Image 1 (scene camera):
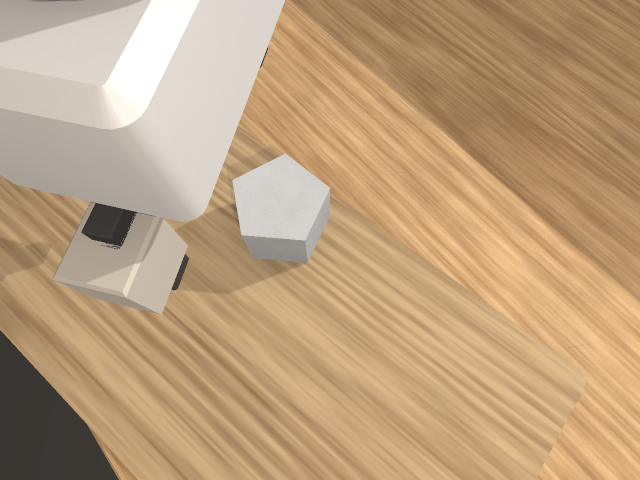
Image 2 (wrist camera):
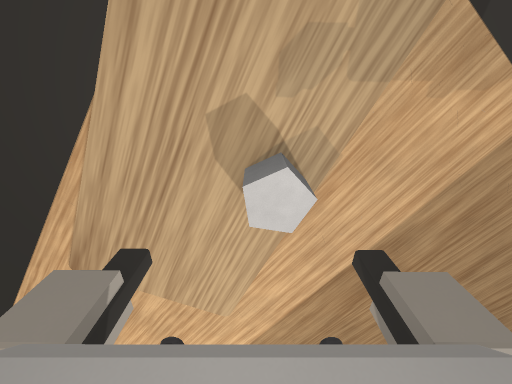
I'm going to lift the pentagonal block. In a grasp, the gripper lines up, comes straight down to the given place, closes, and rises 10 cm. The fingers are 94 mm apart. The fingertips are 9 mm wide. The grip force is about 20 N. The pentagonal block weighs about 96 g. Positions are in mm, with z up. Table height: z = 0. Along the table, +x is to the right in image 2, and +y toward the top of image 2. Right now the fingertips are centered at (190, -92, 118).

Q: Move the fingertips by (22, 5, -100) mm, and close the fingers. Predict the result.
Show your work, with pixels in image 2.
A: Open fingertips: (225, 171) and (331, 172)
Their height above the table: 18 mm
Way in: clear.
The fingers overlap it by 25 mm from their tips.
Width at the pads: 54 mm
Once gripped, the pads press on it about 20° from head-on.
Weight: about 96 g
Center of mass: (275, 192), 19 mm horizontally from the middle of where it's gripped
The pads can hold that.
Answer: It's held firmly, and lifts cleanly.

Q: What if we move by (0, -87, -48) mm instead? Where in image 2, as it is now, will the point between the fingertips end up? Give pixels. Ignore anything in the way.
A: (253, 294)

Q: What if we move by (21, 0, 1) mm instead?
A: (298, 257)
